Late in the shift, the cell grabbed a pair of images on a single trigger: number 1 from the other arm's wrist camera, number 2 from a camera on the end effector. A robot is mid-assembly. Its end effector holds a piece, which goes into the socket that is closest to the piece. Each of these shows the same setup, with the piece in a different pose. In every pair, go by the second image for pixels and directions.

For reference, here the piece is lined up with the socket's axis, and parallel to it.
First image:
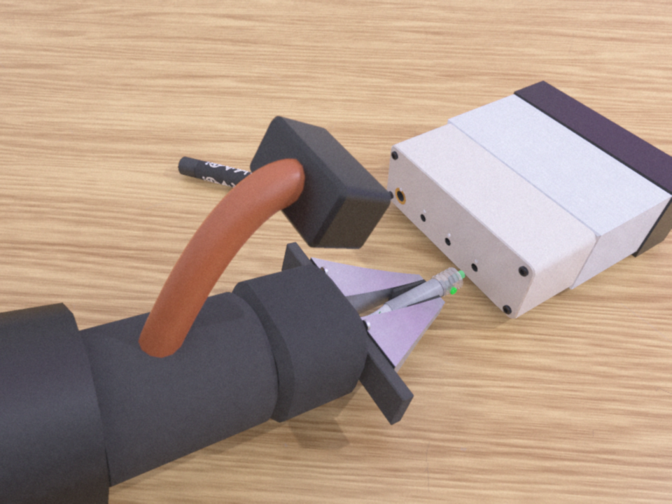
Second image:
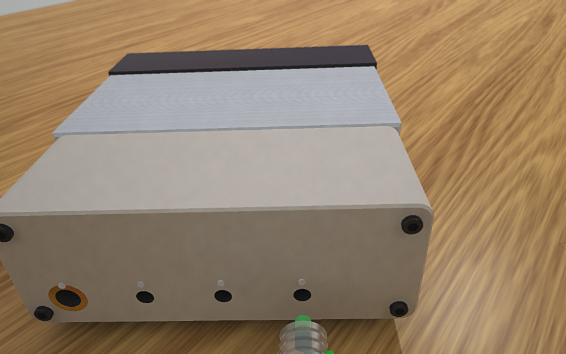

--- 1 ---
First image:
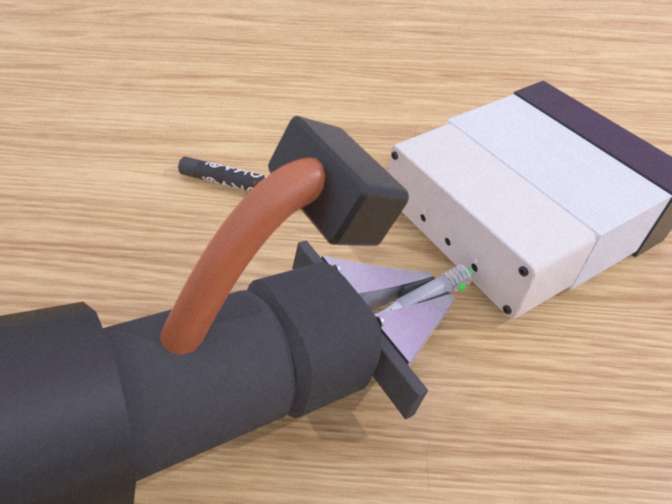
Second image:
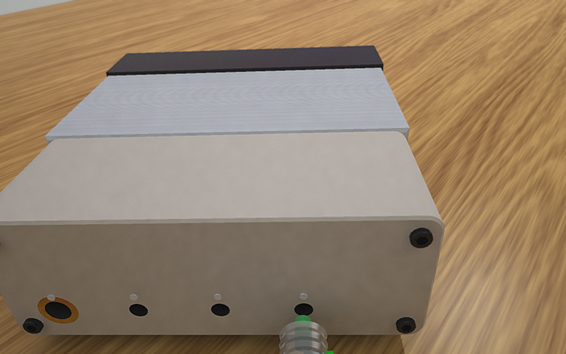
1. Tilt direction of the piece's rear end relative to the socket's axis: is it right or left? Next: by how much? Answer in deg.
1° right
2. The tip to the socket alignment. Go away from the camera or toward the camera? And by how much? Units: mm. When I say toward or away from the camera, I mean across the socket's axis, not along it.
1.7 mm toward
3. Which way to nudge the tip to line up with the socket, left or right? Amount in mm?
0.3 mm right
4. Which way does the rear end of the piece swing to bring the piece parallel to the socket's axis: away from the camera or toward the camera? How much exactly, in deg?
0°
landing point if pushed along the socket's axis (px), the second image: (302, 313)

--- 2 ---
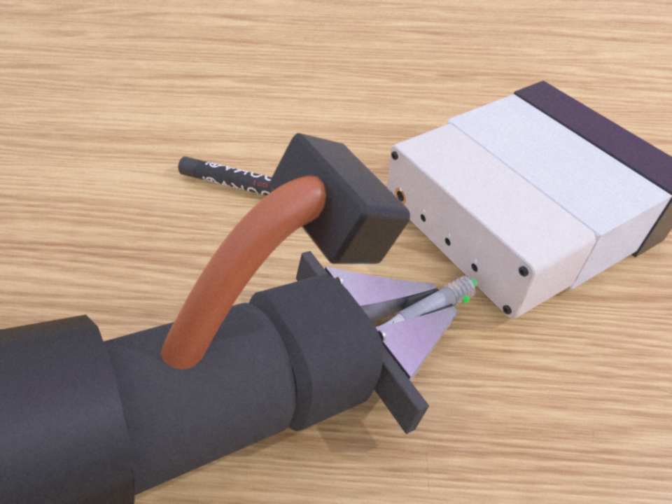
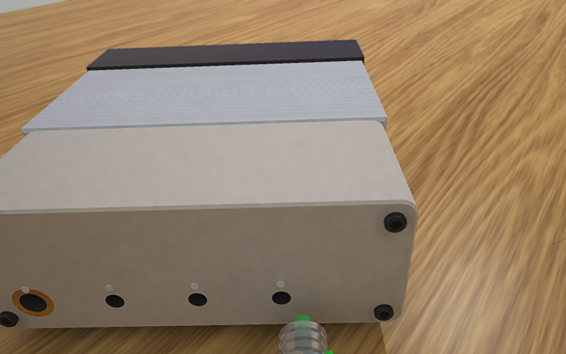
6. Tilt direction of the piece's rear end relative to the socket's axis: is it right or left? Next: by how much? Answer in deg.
0°
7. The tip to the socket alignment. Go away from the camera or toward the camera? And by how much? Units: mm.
4.4 mm toward
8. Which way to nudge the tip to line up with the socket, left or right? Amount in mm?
5.5 mm left
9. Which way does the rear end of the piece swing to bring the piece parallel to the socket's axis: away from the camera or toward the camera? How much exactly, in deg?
1° toward
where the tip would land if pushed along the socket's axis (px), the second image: (302, 309)

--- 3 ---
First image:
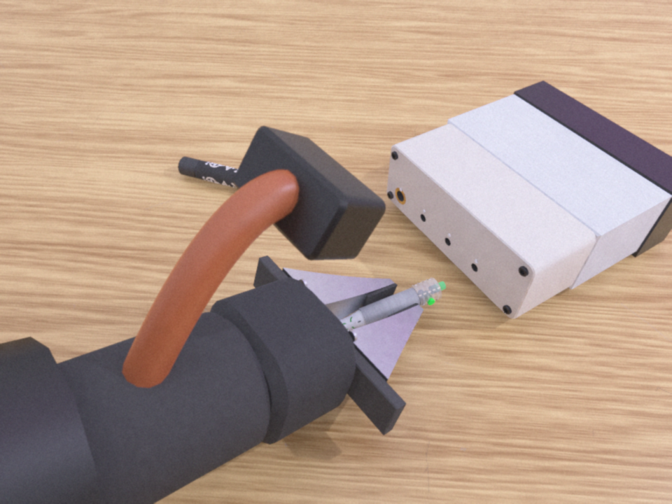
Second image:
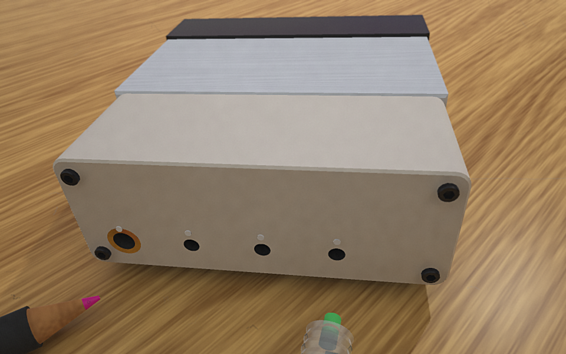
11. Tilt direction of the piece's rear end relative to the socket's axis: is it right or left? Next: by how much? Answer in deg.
8° left
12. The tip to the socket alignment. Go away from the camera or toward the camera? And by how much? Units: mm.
1.4 mm toward
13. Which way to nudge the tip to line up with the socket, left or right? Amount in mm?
0.0 mm
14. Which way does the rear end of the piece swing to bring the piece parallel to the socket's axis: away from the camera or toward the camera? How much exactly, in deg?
4° toward
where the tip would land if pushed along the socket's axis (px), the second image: (336, 257)
